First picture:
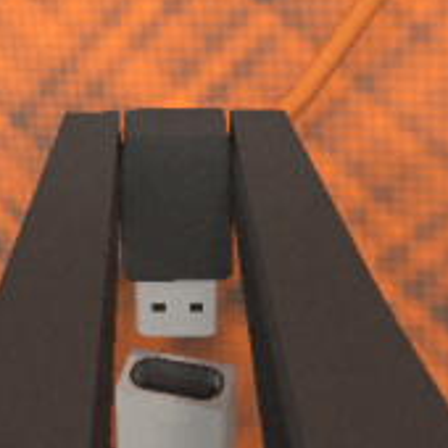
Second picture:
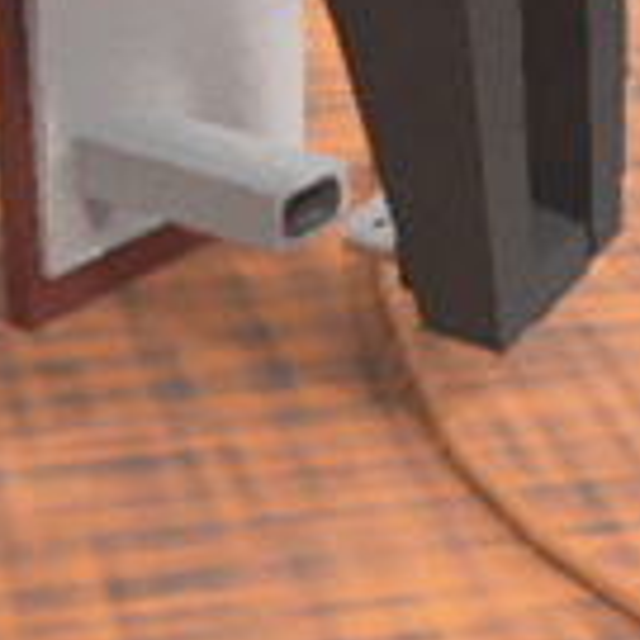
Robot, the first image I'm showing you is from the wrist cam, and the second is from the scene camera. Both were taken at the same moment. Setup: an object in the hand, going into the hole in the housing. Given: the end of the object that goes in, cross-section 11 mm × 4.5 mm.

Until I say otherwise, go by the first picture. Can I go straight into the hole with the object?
No. Turn the object 15 degrees clockwise, as seen from its back end. Move the object 1 mm away from the camera. Then slide it straight in.
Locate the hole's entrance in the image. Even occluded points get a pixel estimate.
(176, 378)
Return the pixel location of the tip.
(177, 325)
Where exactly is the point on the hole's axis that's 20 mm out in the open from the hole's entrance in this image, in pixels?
(175, 249)
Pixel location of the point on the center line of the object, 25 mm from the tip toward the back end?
(175, 155)
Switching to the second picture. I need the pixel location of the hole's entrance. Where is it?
(311, 207)
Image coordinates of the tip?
(364, 219)
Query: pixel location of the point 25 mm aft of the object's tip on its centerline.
(528, 265)
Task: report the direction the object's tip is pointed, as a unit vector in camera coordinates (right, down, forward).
[-0.79, -0.31, 0.52]
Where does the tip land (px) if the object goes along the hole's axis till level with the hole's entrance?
(309, 203)
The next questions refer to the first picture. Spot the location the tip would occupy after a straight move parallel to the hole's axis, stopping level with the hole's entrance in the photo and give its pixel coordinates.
(177, 381)
